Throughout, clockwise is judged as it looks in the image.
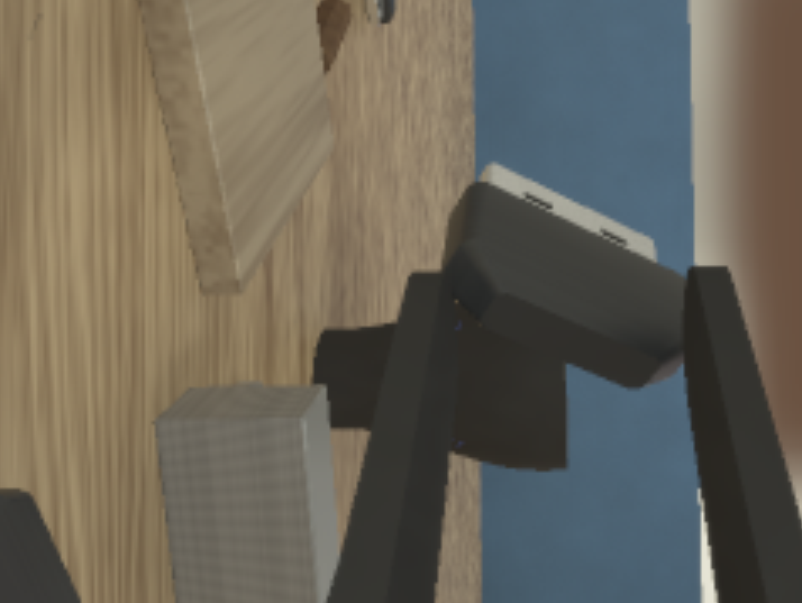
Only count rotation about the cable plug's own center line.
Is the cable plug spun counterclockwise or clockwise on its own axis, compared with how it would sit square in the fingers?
clockwise

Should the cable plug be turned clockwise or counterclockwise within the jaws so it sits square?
counterclockwise
